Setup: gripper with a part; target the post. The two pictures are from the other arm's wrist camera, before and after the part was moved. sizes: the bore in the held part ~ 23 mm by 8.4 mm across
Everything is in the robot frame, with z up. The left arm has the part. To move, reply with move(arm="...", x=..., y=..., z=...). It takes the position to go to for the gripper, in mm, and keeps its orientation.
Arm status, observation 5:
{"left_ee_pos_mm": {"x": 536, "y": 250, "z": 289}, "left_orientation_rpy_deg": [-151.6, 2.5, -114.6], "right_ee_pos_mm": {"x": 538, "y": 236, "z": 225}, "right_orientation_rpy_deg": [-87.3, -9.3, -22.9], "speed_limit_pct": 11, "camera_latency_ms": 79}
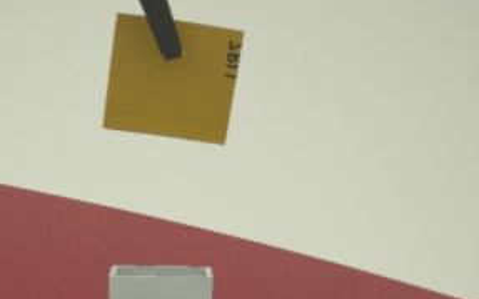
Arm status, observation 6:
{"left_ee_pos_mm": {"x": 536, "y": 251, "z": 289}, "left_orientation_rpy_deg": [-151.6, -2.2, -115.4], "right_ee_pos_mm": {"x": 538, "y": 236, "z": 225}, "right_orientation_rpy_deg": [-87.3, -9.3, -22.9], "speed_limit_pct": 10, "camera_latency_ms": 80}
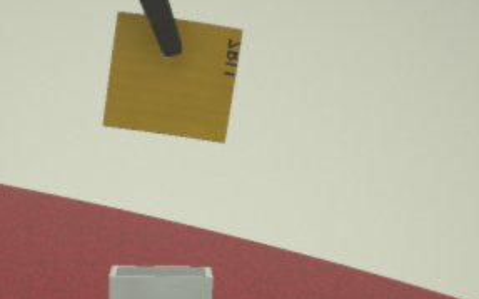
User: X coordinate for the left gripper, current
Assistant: 536

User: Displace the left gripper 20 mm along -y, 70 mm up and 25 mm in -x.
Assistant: move(arm="left", x=511, y=231, z=359)

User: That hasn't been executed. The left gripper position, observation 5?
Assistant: {"x": 536, "y": 250, "z": 289}
